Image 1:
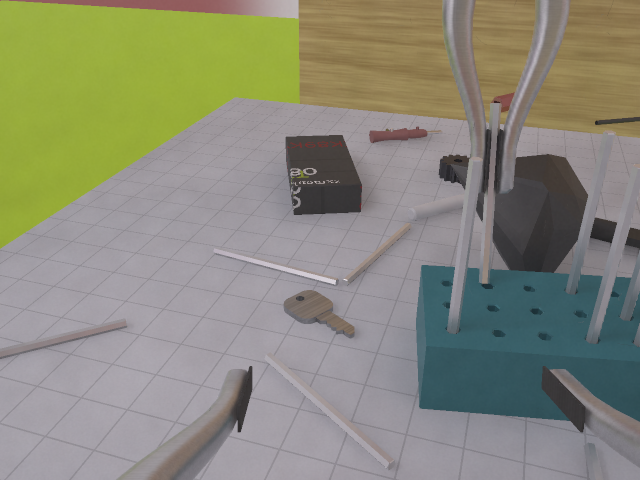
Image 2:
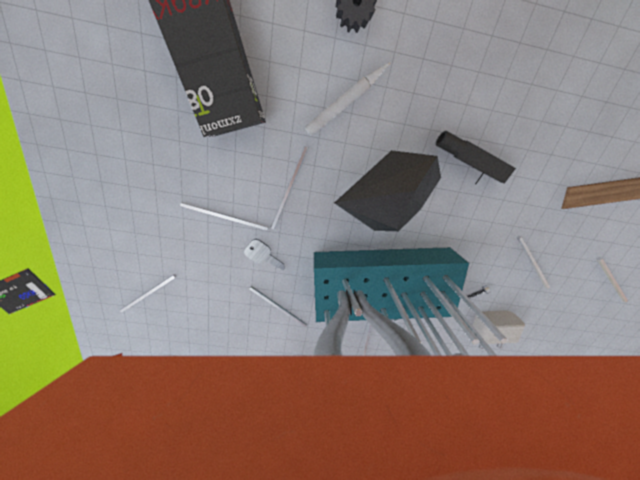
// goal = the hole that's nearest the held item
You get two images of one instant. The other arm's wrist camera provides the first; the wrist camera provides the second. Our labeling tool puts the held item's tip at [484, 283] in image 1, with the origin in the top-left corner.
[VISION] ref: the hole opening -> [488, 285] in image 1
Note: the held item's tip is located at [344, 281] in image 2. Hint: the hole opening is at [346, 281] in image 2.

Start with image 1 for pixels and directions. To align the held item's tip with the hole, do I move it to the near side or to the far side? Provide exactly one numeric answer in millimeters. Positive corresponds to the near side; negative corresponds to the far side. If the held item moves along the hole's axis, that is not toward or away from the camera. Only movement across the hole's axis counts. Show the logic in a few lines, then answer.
Image 1: tip at [484, 283], hole at [488, 285]
Image 2: tip at [344, 281], hole at [346, 281]
Let g be the gap along the axis, d the offset away from image 1's camera, and s the offset to the right in image 1
s ≈ -1.7 mm
In image 1 it looks 0.7 mm out along the axis: 0.85 g + 0.53 d = 0.7
In image 2 it looks -0.2 mm out along the axis: 0.56 g - 0.76 d + 0.33 s = -0.2
Solving: g = 0.8 mm, d = 0.1 mm
Answer: +0.1
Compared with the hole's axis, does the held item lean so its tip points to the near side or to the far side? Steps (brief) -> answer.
If it were straight, the held item would be seen about 58° from end-on
It's seen about 78° from end-on
Its tail end leans 78 - 58 = 20° to the far side, so its tip points to the near side
Answer: near side
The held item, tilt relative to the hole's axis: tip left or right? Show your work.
Tip at [484, 283]
50 mm back along its center line: [492, 156]
If it were straight, that would be at [502, 166]
The difference has a component of 12.3 px left
At about 2.77 px/mm, that's 12.3 / 2.77 = 4.4 mm
Its tail end leans asin(4.4 / 50) = 5° that way, so its tip points right
Answer: right
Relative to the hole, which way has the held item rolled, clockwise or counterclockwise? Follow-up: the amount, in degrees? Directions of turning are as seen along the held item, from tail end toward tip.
Hard to tell from this view: somewhere between 26 deg clockwise and 16 deg counterclockwise. A closer look or another angle would help.
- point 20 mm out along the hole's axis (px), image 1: [495, 241]
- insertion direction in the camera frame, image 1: [0.00, 0.87, 0.49]
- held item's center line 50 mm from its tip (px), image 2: [353, 300]
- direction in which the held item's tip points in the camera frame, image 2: [0.00, -0.06, 1.00]
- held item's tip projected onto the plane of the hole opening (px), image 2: [344, 280]
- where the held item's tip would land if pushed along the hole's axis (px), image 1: [483, 284]
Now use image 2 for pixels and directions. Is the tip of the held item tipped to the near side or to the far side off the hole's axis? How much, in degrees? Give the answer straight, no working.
far side, 20 deg
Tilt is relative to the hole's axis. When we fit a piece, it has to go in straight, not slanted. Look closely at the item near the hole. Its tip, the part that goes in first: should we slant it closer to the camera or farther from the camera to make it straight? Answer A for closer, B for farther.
A
